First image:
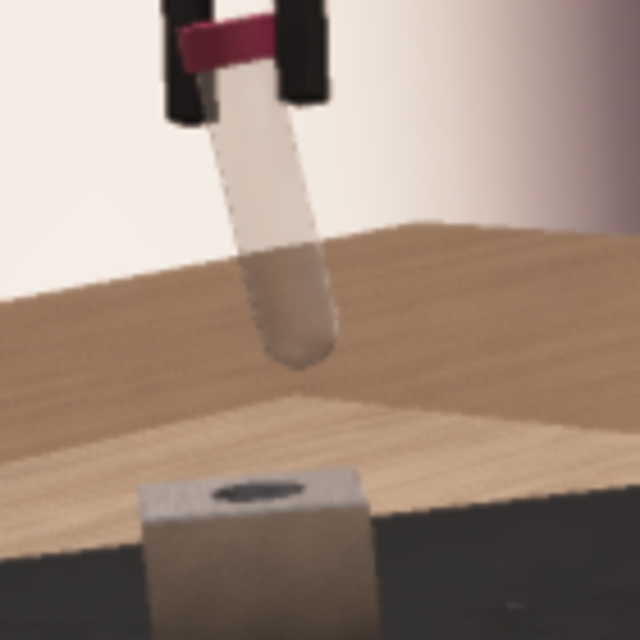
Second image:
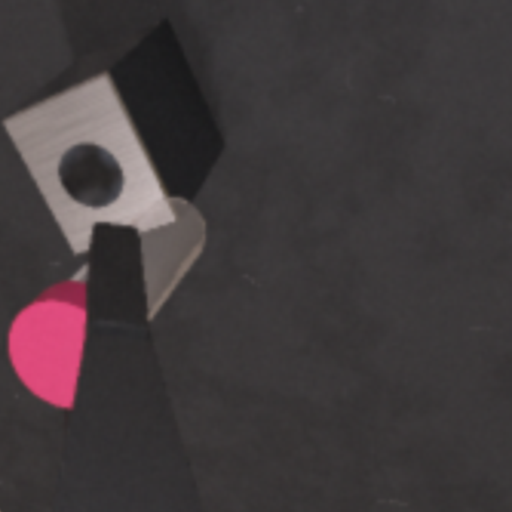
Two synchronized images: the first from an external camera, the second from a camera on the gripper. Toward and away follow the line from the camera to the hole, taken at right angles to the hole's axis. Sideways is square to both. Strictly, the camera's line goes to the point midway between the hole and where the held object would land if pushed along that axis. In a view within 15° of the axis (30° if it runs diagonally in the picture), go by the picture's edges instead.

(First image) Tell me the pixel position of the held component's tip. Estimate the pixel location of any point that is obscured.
[306, 365]
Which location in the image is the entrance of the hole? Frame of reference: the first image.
[257, 491]
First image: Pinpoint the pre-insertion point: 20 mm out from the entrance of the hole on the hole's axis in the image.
[247, 390]
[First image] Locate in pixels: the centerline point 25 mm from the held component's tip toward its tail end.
[277, 243]
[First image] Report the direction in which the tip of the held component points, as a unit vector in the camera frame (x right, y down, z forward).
[0.18, 0.94, 0.28]
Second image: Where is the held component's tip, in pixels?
[180, 221]
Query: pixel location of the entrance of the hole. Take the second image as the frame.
[90, 176]
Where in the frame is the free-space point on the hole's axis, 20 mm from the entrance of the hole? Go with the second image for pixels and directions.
[62, 208]
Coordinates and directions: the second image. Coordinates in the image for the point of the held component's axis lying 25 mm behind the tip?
[146, 259]
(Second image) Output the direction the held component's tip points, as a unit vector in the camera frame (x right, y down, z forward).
[0.36, -0.38, 0.85]
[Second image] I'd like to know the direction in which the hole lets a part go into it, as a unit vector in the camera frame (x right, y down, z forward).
[0.34, -0.51, 0.79]
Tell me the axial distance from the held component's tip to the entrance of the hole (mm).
19
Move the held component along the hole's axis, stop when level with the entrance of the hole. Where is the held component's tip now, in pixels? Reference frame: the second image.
[200, 187]
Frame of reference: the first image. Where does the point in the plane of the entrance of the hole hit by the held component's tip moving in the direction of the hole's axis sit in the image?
[315, 460]
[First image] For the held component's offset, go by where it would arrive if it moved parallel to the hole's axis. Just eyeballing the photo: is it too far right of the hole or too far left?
It's too far right.
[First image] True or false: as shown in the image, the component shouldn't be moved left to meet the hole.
False
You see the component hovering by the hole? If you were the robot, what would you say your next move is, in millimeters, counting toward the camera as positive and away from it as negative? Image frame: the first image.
+27 mm
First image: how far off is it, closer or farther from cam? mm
farther, 27 mm
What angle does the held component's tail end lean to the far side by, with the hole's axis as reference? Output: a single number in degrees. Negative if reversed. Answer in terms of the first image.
2
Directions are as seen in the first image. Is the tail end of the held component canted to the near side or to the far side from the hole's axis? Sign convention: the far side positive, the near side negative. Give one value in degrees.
2
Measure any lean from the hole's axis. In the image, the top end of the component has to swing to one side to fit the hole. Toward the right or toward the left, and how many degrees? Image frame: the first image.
Toward the right, 8°
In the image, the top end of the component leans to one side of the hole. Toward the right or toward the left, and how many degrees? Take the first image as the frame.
Toward the left, 8°
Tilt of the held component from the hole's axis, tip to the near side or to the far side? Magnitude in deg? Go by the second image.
6 degrees to the far side
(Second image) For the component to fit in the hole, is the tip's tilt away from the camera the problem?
Yes
